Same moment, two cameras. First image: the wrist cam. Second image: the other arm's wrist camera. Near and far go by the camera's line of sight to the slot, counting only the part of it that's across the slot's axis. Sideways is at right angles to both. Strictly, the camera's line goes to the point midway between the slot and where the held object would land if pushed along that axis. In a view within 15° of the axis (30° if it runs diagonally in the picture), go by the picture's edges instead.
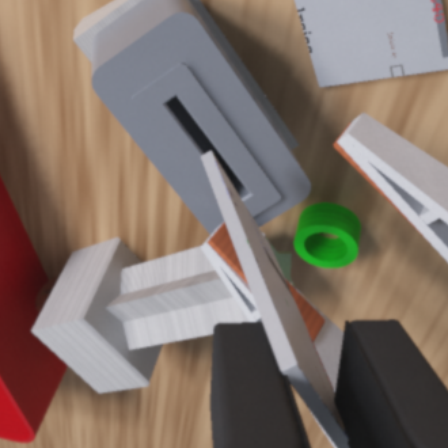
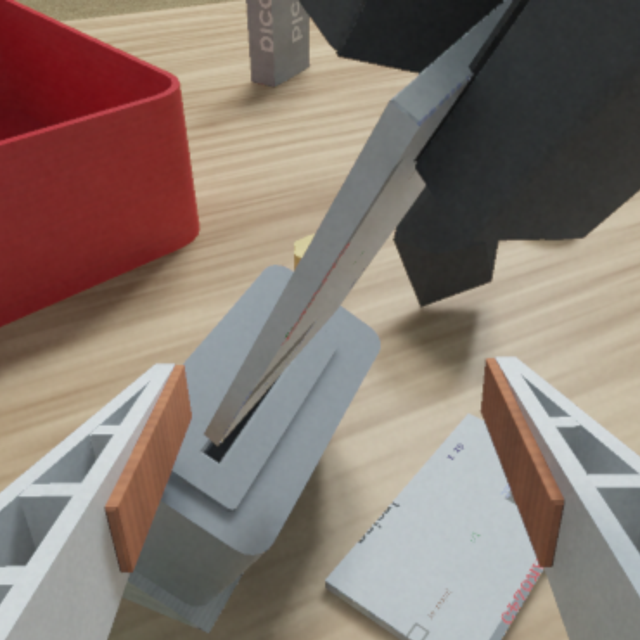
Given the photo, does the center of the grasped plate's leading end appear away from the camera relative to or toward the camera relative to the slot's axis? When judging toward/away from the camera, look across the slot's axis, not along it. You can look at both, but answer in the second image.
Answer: Toward
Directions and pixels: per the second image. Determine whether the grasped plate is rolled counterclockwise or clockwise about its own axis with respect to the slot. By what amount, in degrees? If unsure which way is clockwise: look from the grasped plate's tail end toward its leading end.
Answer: Clockwise, 5.5 degrees
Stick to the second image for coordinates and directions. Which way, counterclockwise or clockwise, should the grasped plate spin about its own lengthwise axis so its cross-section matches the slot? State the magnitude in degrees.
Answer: Counterclockwise, 5.5 degrees
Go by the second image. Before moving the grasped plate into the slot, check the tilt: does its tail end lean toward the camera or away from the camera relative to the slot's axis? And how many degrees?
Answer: Toward, 8.0 degrees
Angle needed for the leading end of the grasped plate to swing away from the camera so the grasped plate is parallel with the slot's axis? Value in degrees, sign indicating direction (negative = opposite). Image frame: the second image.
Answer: -8.0
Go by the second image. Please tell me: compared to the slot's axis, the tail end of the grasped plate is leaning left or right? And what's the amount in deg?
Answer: Left, 0.7 degrees
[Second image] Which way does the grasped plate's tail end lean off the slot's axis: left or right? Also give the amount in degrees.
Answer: Left, 0.7 degrees
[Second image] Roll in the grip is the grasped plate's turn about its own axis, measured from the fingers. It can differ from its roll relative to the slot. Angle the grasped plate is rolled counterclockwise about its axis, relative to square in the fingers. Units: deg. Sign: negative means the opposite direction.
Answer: 29.8
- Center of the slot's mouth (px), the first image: (209, 151)
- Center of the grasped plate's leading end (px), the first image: (237, 202)
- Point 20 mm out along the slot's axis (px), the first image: (221, 185)
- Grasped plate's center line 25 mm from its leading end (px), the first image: (264, 268)
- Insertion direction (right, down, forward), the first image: [-0.05, -0.43, 0.90]
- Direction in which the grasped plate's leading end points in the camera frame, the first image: [-0.12, -0.53, 0.84]
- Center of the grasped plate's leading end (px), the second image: (275, 367)
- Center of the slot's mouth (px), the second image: (258, 391)
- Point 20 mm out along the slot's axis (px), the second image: (298, 333)
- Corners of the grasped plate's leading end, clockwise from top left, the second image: (324, 301), (336, 311), (217, 446), (202, 434)
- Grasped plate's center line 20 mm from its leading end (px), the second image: (316, 304)
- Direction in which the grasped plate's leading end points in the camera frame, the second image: [-0.37, 0.40, 0.84]
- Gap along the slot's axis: 18.0 mm
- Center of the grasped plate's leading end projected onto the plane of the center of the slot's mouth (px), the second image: (240, 418)
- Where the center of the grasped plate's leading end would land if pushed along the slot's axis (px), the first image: (225, 170)
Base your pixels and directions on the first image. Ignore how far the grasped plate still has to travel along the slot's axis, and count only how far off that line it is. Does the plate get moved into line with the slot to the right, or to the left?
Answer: left
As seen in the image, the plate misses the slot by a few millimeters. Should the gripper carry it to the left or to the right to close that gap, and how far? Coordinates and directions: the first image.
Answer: To the left, 2.3 mm
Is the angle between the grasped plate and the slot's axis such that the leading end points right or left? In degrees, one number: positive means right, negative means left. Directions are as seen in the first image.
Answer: -1.5
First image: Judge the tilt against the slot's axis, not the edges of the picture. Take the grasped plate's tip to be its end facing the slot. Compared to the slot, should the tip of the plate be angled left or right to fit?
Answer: Right.
